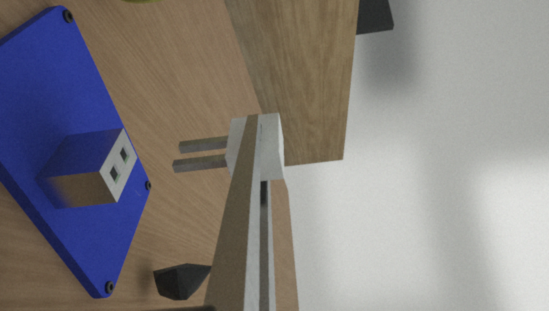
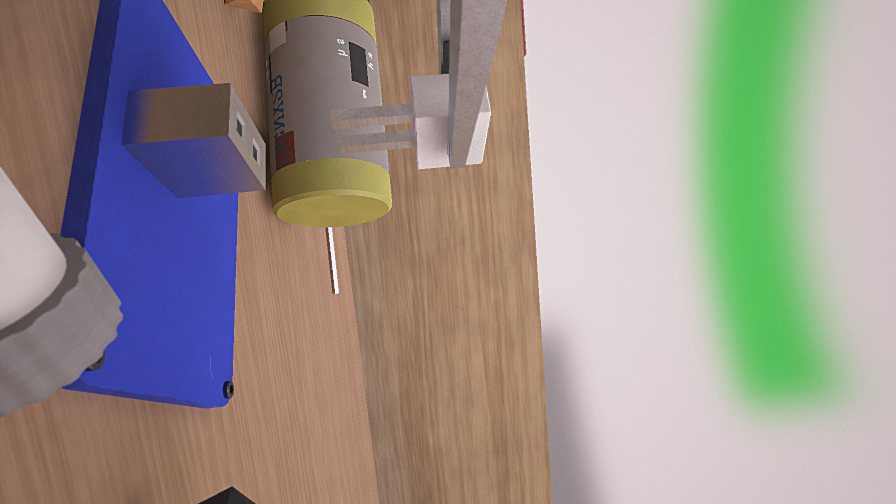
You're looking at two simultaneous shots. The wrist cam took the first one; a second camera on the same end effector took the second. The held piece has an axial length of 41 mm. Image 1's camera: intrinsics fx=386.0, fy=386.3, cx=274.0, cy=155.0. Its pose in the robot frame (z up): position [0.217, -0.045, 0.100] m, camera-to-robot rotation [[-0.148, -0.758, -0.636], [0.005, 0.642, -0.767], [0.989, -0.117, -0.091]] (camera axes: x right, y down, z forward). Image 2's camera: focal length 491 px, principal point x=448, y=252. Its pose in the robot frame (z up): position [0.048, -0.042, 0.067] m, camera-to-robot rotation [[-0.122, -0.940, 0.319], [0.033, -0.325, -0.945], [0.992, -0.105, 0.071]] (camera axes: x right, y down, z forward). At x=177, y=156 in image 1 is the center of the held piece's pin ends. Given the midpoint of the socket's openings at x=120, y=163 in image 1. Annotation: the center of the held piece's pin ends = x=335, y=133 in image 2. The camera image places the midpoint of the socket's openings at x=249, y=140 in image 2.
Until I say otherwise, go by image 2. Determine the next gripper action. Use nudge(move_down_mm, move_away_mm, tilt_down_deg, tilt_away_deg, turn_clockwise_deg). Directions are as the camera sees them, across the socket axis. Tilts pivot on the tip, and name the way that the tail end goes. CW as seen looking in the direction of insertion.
nudge(0.0, 0.0, 0, 0, 0)
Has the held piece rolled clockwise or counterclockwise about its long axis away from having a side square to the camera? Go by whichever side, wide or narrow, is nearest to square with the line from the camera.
clockwise
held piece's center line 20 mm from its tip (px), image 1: x=227, y=150
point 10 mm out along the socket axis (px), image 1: x=144, y=160
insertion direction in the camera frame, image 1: [-0.99, 0.12, 0.09]
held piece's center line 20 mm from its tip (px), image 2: x=408, y=126
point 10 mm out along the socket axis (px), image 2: x=286, y=137
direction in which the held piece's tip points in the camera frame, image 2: [-0.99, 0.10, -0.07]
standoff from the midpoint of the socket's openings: 23.5 mm
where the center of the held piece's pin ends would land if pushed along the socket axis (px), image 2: x=249, y=140
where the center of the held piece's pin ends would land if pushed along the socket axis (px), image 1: x=120, y=163
